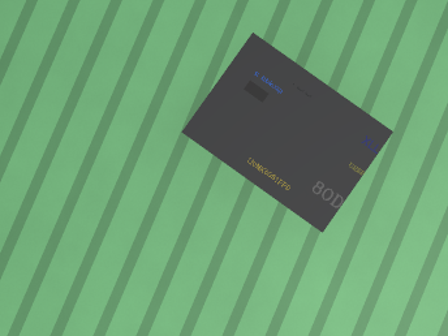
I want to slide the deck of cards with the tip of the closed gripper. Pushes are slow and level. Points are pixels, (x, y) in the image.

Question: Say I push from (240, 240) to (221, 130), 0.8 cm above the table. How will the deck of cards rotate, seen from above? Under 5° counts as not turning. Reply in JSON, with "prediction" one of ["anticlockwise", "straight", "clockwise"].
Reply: {"prediction": "clockwise"}
